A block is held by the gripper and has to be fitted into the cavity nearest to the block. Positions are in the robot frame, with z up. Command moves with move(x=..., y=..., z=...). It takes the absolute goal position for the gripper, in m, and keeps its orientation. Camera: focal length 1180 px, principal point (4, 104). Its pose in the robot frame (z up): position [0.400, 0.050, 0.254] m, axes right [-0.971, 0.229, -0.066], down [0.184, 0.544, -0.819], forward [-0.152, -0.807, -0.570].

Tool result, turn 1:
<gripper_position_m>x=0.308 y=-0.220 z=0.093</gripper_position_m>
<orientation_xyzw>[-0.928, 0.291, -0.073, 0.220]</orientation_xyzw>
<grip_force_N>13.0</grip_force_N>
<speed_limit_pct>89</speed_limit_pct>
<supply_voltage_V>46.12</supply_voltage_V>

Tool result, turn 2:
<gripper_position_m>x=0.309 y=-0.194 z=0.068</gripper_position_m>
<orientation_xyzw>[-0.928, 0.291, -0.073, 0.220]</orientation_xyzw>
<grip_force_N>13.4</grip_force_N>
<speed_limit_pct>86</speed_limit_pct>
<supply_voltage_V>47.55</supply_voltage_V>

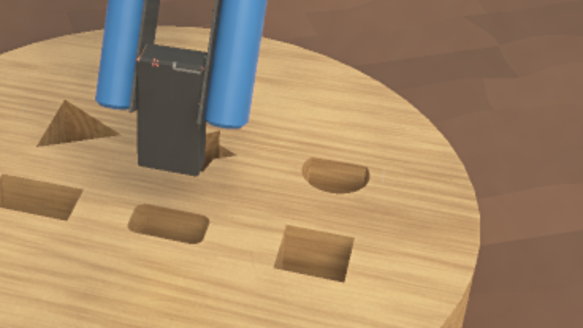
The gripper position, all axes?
x=0.309 y=-0.194 z=0.068
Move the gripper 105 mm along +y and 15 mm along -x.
move(x=0.294, y=-0.089, z=0.068)
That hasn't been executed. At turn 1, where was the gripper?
x=0.308 y=-0.220 z=0.093
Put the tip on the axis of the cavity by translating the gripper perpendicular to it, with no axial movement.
move(x=0.310, y=-0.193, z=0.068)
